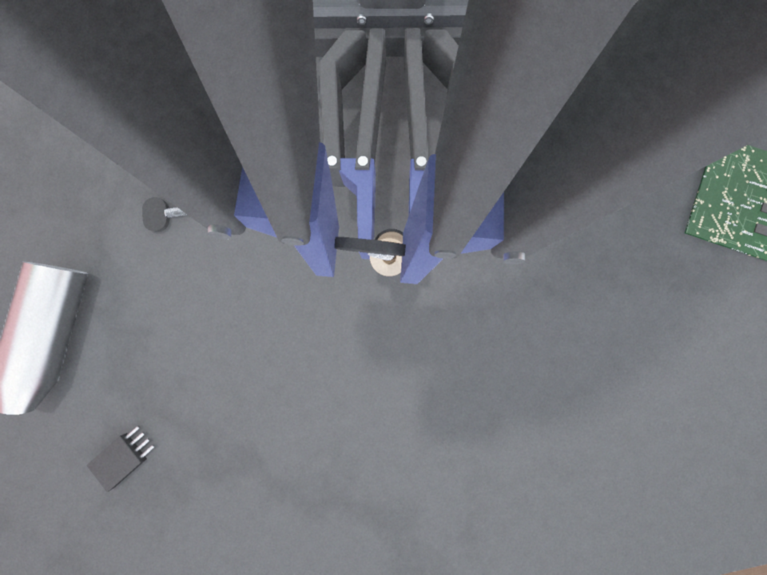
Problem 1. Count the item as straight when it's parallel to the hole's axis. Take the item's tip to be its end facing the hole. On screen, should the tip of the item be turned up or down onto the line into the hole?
up

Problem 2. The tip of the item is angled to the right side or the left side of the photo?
It is angled to the right side.

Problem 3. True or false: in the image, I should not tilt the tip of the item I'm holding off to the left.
False

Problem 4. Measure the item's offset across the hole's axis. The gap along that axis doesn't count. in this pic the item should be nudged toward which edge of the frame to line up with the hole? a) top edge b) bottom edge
b

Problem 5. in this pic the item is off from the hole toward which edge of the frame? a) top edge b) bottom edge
a
